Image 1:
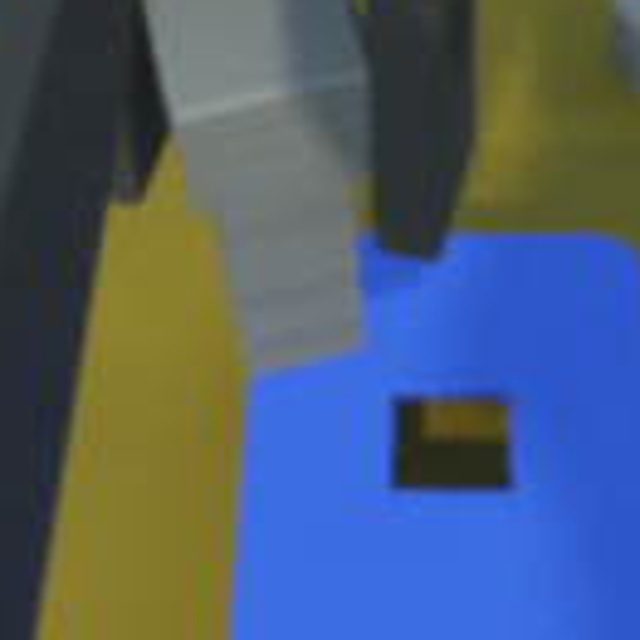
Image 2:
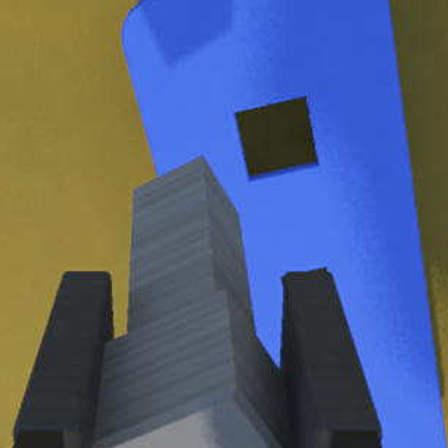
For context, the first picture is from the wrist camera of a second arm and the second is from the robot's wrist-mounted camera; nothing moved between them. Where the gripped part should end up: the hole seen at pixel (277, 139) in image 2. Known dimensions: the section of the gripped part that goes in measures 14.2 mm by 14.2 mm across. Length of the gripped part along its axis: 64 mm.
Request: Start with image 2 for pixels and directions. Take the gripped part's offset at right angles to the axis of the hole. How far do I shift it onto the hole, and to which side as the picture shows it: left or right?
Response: 18.8 mm to the right
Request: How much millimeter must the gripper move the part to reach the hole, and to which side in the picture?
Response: 18.8 mm to the right
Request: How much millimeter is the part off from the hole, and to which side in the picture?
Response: 18.8 mm to the left
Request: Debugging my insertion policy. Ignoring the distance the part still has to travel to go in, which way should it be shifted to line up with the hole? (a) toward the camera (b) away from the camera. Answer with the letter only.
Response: a
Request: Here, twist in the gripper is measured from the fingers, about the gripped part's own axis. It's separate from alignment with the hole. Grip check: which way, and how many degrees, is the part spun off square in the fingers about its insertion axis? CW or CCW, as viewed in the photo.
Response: CCW 28.5°
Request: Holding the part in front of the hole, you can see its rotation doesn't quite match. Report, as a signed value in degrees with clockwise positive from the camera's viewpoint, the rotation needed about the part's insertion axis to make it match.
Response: +15.5 degrees
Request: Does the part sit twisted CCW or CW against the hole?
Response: It sits twisted 15.5° CCW.
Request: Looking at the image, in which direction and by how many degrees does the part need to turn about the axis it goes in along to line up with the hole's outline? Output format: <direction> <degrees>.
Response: clockwise 15.5
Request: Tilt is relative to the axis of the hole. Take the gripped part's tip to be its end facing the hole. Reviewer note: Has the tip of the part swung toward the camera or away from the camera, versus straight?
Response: The tip has swung 10.0° toward the camera.
